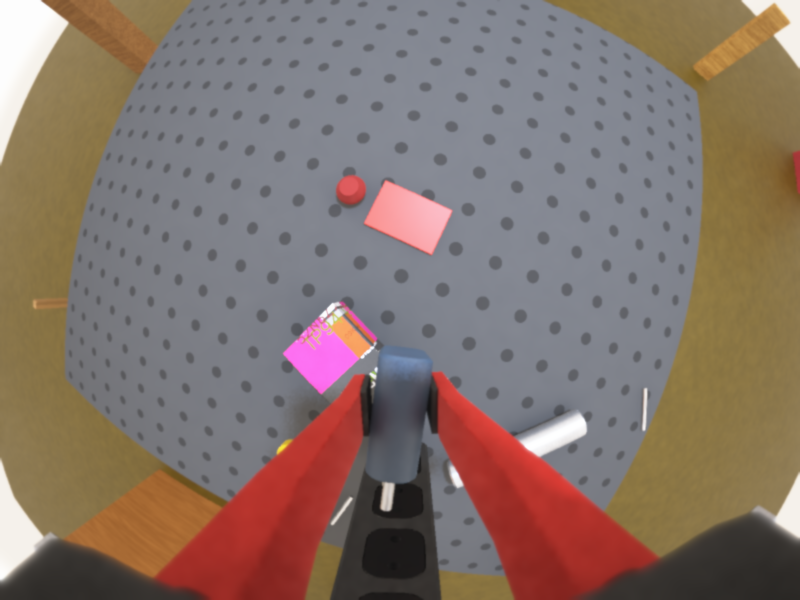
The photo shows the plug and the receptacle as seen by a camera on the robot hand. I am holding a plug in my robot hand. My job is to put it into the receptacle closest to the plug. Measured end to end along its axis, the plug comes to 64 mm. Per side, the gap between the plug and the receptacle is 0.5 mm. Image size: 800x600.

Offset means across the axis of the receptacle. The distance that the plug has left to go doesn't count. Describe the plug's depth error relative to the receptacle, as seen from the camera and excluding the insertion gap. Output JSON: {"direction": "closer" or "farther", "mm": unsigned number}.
{"direction": "farther", "mm": 1.2}
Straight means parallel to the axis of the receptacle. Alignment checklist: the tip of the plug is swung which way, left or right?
left
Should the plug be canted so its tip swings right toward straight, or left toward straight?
Right
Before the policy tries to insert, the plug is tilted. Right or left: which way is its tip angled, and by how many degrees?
Left, 7 degrees
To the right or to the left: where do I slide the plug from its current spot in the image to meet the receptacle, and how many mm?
To the right, 2.9 mm
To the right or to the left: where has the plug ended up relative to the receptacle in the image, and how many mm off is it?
To the left, 2.9 mm
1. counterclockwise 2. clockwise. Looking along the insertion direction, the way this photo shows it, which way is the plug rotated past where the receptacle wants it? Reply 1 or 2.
1
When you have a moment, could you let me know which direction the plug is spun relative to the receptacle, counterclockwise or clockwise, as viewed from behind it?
Counterclockwise
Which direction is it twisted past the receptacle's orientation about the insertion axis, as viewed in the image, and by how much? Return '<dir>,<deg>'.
counterclockwise,3
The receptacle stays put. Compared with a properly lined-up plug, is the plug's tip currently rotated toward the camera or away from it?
The tip is rotated 5° toward the camera.
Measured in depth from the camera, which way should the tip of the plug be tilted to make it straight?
Away from the camera
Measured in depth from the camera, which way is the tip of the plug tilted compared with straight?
Toward the camera
